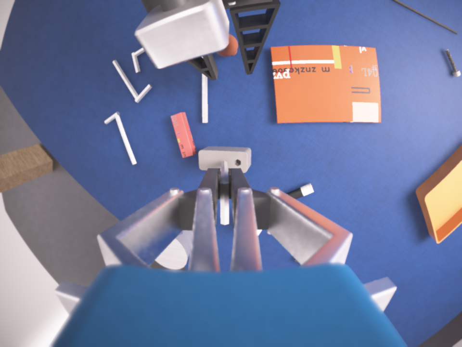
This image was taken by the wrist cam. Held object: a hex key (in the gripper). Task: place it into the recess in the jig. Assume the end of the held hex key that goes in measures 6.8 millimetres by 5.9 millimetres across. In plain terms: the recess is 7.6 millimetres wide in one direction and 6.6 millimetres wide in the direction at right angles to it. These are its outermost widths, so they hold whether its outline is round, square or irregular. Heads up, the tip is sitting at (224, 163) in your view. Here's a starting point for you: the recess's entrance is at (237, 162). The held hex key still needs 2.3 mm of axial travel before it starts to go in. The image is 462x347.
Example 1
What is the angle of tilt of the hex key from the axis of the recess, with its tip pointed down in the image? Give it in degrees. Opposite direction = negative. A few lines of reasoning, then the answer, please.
Tip at (224, 163)
50 mm back along its center line: (224, 176)
If it were straight, that would be at (207, 179)
The difference has a component of 3.2 px up in the image
At about 1.17 px/mm, that's 3.2 / 1.17 = 2.7 mm
Its back end leans asin(2.7 / 50) = 3° that way, so its tip points down in the image
Answer: 3
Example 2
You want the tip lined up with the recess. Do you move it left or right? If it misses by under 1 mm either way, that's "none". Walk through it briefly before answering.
Tip at (224, 163), recess at (237, 162)
Gap along the axis ≈ 2.3 mm
Pushed straight in, it lands at (224, 163)
Its miss has a component of 12.8 px left
Scale that way ≈ 0.94 px/mm
Offset = 12.8 / 0.94 = 13.6 mm
Answer: Right
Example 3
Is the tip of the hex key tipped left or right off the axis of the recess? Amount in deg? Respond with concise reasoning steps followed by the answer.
Tip at (224, 163)
50 mm back along its center line: (224, 176)
If it were straight, that would be at (207, 179)
The difference has a component of 16.5 px right
At about 1.18 px/mm, that's 16.5 / 1.18 = 14.0 mm
Its back end leans asin(14.0 / 50) = 16° that way, so its tip points left
Answer: 16 degrees left
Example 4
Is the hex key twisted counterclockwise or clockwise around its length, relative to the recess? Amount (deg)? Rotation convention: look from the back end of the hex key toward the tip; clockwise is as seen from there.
Hard to tell from this view: somewhere between 31 degrees clockwise and 5 degrees counterclockwise. I'd look again from closer, or from another side.
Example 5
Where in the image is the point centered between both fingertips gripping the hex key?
(224, 179)
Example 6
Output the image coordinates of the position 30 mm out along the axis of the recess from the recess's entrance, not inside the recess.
(230, 171)
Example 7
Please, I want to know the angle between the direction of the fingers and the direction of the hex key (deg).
0
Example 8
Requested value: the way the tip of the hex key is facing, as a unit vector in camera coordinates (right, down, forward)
[-0.03, -0.23, 0.97]
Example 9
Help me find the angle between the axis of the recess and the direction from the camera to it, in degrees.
19
